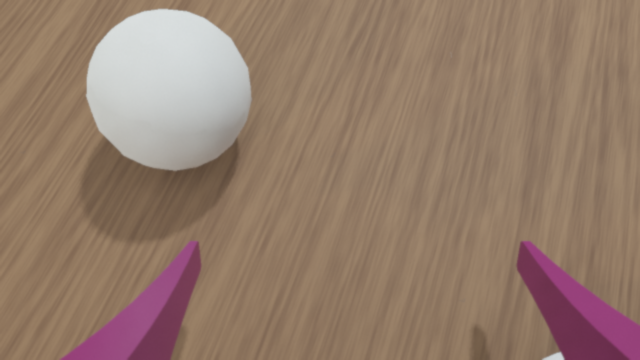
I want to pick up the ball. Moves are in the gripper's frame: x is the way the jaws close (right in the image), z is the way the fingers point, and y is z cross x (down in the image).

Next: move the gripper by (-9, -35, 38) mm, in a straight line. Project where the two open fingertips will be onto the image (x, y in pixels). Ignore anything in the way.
(189, 110) and (471, 109)

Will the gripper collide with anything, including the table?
Yes
